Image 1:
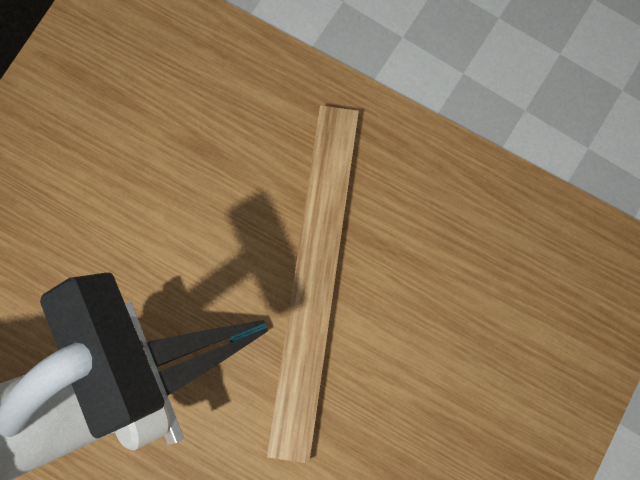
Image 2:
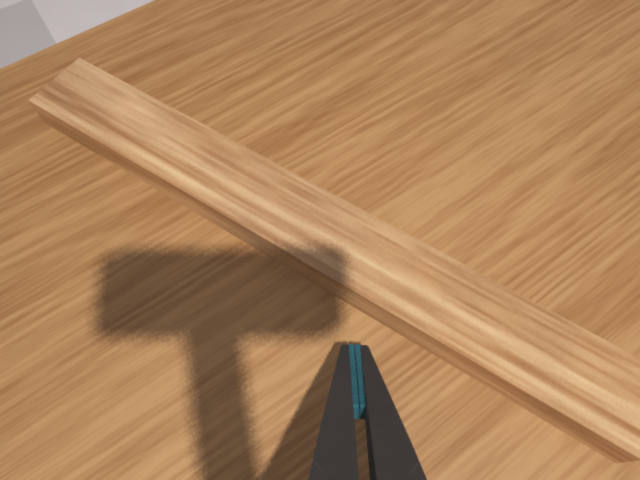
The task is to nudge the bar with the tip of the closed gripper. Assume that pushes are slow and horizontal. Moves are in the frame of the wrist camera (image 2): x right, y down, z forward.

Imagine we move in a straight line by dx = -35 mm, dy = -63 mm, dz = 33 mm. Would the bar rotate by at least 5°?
No.
